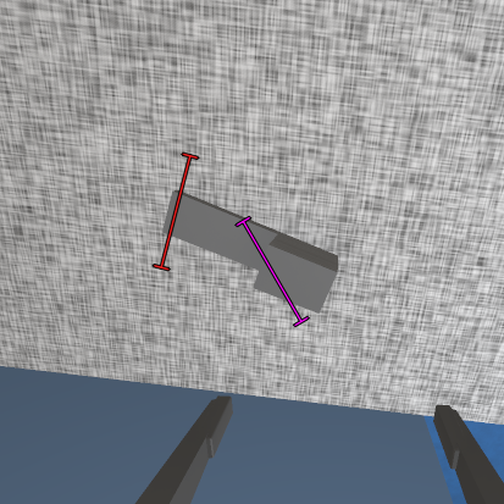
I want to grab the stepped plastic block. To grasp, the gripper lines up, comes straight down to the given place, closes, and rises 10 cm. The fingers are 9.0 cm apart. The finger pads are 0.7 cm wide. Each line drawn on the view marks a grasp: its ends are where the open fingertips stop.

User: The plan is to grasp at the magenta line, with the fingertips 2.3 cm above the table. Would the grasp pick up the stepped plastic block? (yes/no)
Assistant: no
